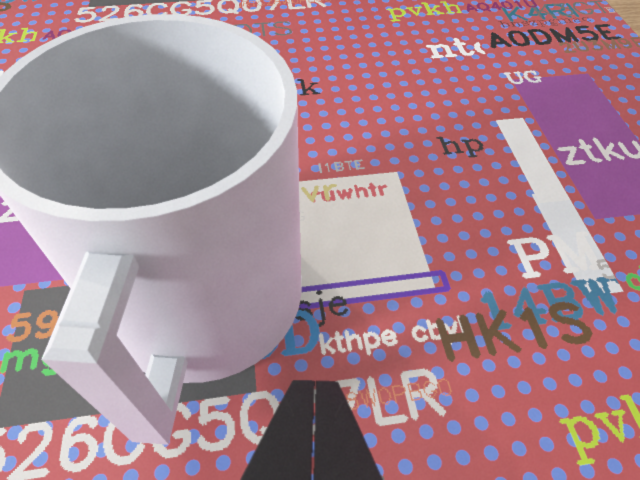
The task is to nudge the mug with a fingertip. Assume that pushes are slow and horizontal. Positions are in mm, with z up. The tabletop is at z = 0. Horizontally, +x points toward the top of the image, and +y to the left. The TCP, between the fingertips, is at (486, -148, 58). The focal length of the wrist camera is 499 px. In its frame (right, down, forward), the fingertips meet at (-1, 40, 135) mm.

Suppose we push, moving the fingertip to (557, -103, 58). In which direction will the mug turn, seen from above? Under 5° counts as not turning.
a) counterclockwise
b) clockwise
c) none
a

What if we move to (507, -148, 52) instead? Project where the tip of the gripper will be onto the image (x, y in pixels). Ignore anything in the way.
(315, 328)

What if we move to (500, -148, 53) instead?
(315, 348)
